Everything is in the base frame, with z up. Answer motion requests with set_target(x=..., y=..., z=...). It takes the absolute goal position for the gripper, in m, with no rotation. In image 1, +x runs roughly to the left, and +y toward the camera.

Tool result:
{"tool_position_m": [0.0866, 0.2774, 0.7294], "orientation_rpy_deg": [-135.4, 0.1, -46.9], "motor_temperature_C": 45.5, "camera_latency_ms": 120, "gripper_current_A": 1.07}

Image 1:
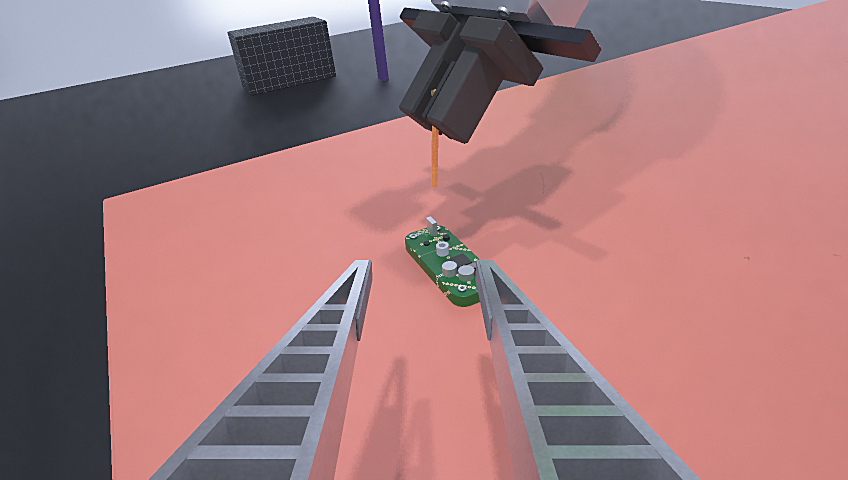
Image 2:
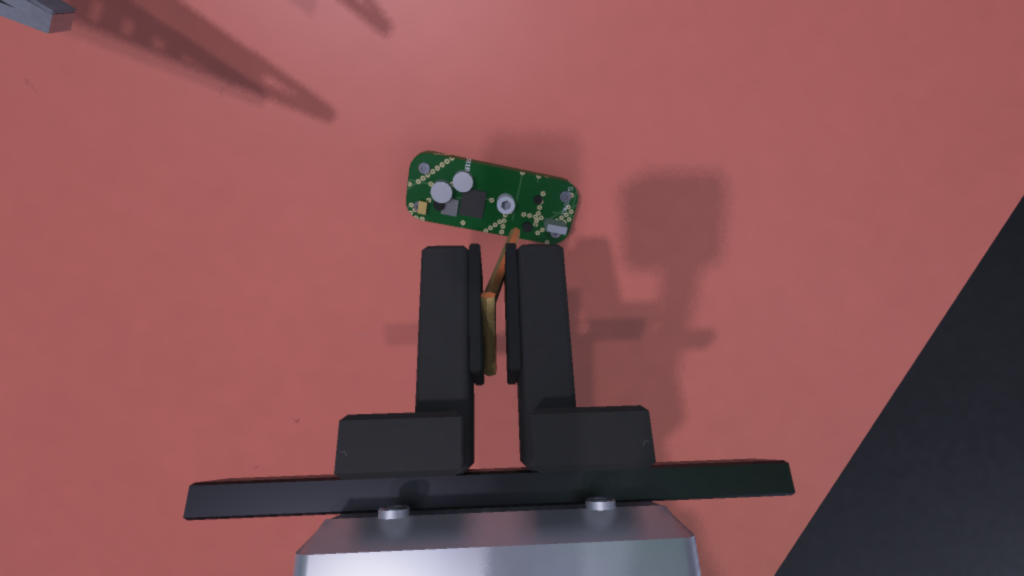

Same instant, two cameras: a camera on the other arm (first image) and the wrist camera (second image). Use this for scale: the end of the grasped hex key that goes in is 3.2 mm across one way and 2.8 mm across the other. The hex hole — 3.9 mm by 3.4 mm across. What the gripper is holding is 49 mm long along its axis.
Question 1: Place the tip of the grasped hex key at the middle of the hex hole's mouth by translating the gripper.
set_target(x=0.0848, y=0.2781, z=0.6953)
